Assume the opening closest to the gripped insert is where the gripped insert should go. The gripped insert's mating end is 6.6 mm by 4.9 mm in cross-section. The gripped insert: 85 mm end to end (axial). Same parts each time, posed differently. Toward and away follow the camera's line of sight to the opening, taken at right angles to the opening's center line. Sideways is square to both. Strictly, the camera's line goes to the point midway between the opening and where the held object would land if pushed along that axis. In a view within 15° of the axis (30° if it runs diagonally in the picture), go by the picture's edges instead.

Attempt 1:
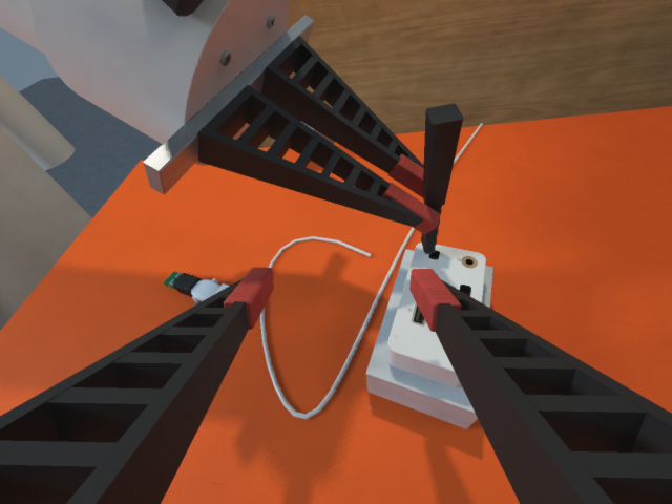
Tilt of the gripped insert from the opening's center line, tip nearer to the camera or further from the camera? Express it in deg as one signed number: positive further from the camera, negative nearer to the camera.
5
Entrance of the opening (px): [434, 254]

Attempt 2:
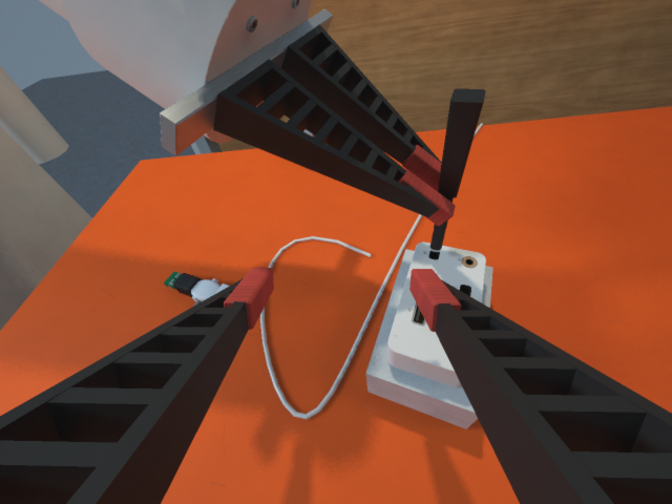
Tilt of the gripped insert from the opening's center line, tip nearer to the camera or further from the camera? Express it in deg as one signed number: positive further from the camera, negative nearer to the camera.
0
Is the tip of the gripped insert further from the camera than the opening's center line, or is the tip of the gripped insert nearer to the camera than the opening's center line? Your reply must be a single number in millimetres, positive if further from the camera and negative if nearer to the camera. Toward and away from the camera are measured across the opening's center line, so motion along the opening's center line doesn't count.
0.0
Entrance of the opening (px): [434, 254]

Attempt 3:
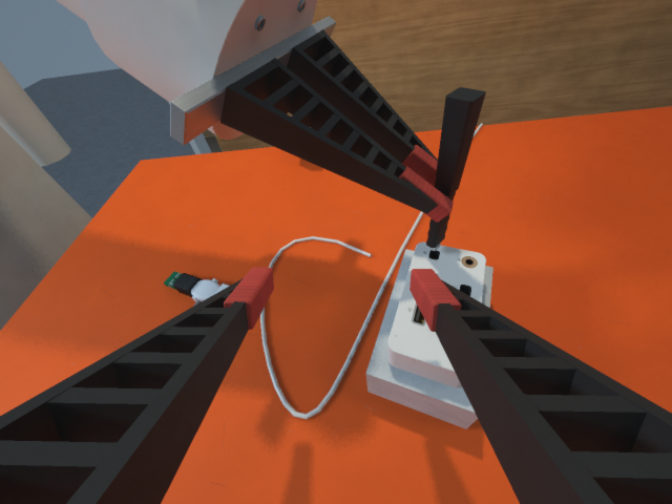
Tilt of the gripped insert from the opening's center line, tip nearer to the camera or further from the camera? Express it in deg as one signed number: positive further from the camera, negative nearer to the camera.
-2
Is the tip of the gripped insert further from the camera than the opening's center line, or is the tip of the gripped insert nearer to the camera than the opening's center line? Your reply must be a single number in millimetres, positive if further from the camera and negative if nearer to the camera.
2.1
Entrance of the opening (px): [434, 254]

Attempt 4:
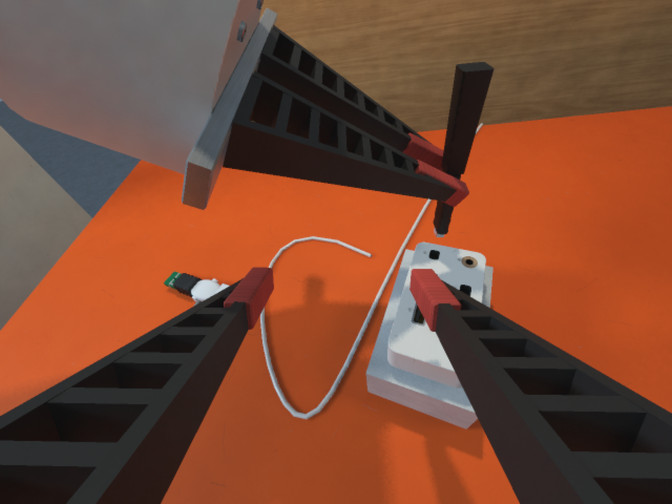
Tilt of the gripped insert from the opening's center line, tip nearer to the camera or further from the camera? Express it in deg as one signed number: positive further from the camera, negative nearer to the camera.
-5
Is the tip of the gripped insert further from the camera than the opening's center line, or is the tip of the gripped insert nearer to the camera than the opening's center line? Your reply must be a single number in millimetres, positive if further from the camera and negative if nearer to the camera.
6.3
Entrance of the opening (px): [434, 254]

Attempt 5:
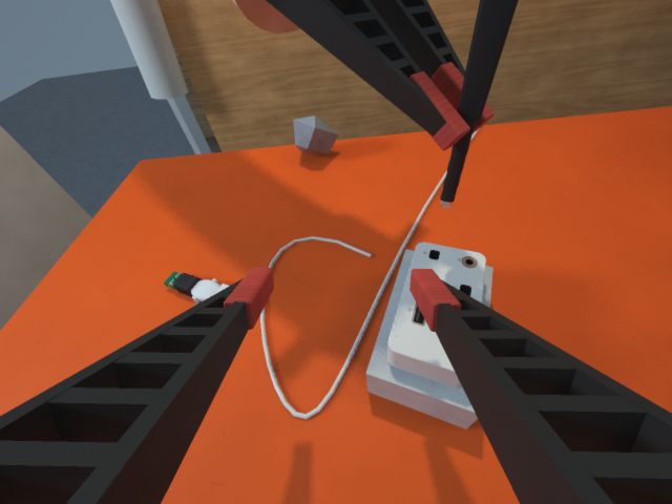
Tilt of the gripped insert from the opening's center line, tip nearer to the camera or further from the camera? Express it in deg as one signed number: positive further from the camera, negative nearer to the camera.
-8
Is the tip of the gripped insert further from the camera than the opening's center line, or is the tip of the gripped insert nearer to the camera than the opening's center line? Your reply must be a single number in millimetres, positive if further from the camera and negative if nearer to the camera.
-3.3
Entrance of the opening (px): [434, 254]

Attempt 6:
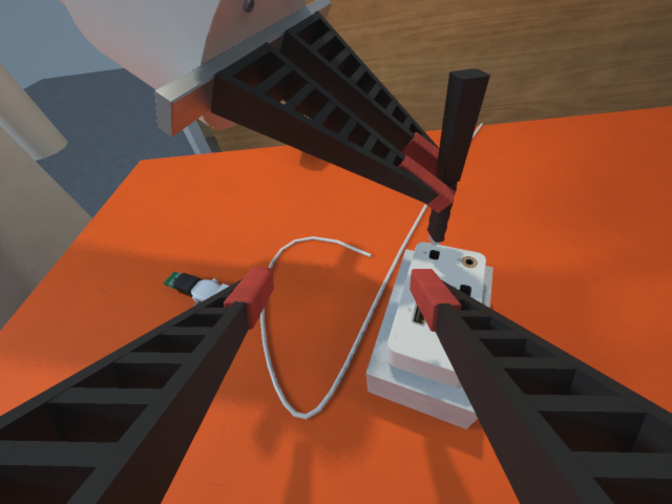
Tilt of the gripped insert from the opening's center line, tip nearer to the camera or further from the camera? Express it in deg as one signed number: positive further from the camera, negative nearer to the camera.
-5
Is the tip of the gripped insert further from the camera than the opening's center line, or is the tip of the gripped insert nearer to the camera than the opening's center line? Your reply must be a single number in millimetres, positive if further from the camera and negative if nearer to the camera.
0.1
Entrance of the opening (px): [434, 254]
